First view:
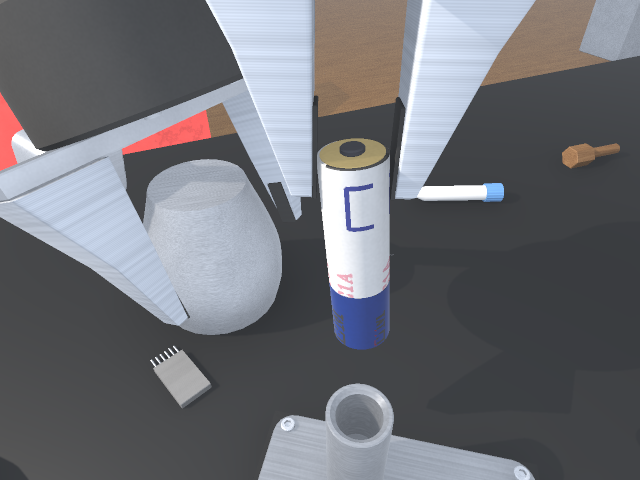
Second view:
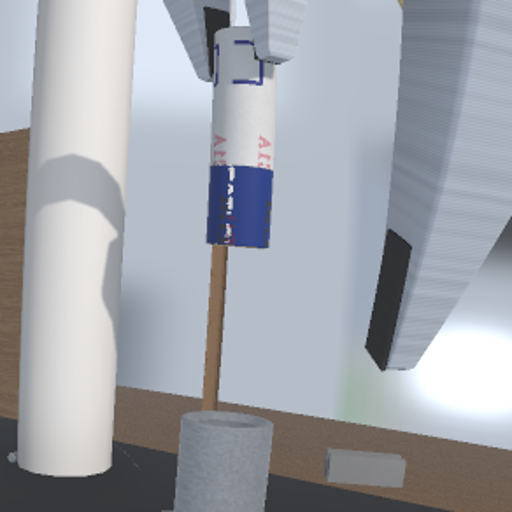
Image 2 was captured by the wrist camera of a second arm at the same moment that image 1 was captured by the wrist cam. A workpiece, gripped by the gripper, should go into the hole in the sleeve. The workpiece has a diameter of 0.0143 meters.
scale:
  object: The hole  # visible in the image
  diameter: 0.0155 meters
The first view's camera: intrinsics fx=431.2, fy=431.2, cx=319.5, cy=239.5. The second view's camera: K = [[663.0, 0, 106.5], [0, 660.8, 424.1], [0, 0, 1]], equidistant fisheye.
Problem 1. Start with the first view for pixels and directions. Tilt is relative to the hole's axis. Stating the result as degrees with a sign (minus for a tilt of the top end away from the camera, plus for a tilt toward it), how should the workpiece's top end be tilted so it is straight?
+3°
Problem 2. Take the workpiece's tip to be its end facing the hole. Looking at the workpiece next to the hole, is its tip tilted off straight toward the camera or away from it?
Its tip is tilted off toward the camera.
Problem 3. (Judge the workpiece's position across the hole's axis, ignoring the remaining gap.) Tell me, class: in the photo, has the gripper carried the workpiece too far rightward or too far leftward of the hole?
It has carried it too far leftward.
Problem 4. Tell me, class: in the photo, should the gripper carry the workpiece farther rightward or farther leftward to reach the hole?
It should carry it farther rightward.
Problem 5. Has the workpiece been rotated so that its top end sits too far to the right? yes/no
no
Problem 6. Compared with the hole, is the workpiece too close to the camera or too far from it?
Too far
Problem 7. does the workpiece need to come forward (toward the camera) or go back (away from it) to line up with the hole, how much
forward, 1.3 mm
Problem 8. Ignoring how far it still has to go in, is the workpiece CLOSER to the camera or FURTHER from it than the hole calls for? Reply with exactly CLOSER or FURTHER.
FURTHER
